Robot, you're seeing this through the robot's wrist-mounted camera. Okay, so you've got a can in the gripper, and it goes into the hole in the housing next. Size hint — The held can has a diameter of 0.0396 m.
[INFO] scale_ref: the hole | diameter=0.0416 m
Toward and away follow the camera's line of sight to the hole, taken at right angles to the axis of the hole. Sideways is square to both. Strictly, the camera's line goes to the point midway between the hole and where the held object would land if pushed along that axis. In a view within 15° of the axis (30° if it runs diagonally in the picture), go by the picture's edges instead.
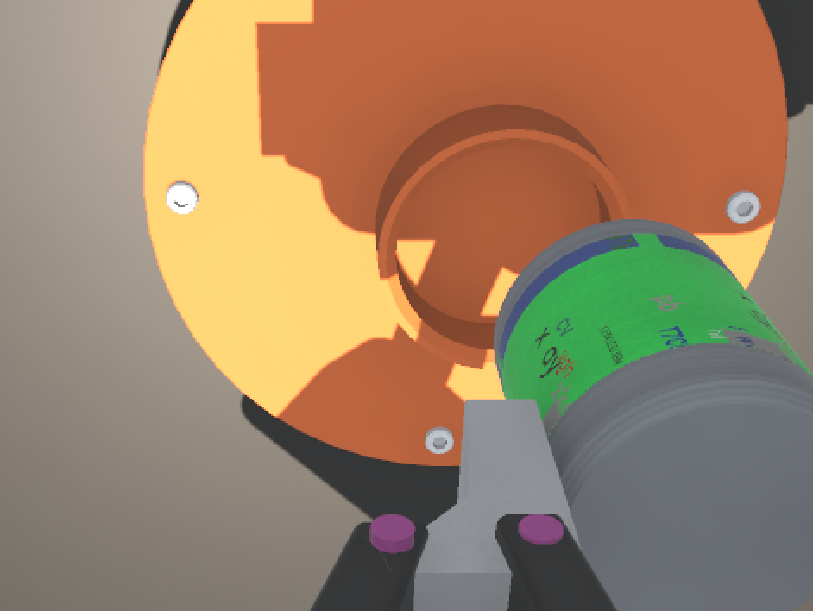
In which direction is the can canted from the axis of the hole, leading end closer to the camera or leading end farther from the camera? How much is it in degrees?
0 deg

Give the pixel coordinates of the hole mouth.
[505, 257]

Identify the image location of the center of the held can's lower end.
[612, 329]

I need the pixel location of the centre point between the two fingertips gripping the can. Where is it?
[678, 463]

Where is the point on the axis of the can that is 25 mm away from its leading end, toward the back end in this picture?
[650, 406]

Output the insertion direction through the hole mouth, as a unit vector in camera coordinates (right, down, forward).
[0.00, -0.53, 0.85]

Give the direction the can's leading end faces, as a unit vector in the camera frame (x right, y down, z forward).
[0.00, -0.53, 0.85]

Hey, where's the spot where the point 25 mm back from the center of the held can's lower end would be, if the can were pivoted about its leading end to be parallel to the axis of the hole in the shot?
[650, 406]

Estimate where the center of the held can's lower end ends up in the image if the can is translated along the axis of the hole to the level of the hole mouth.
[574, 253]

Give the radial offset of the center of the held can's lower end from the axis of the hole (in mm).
13
